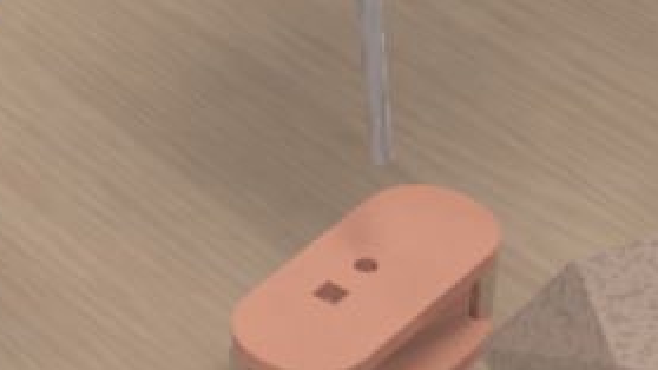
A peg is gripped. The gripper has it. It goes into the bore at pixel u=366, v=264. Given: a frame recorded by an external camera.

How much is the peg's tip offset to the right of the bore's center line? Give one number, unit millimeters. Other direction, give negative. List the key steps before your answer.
Tip at [380, 158], bore at [366, 264]
Gap along the axis ≈ 31.8 mm
Pushed straight in, it lands at [373, 280]
Its miss has a component of 7.8 px to the right
Scale that way ≈ 4.93 px/mm
Offset = 7.8 / 4.93 = 1.6 mm
Final answer: 1.6

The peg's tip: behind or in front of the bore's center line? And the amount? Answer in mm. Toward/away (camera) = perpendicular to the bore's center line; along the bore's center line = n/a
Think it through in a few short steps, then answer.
Tip at [380, 158], bore at [366, 264]
Gap along the axis ≈ 31.8 mm
Pushed straight in, it lands at [373, 280]
Its miss has a component of 15.8 px toward the viewer
Scale that way ≈ 3.05 px/mm
Offset = 15.8 / 3.05 = 5.2 mm
Final answer: 5.2 mm in front

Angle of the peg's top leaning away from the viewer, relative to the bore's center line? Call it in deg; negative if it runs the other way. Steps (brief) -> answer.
Tip at [380, 158]
30 mm back along its center line: [371, 28]
If it were straight, that would be at [388, 35]
The difference has a component of 7.9 px away from the viewer
At about 2.9 px/mm, that's 7.9 / 2.9 = 2.7 mm
Its top leans asin(2.7 / 30) = 5° that way, so its tip points toward the viewer
Final answer: 5
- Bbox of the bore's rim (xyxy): [354, 257, 378, 272]
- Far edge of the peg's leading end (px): [381, 152]
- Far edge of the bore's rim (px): [366, 257]
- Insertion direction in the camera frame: [0.08, 0.81, 0.57]
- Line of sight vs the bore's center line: 51°
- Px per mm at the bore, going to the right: 4.9
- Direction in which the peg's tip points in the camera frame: [0.17, 0.87, 0.47]
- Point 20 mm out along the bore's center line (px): [371, 188]
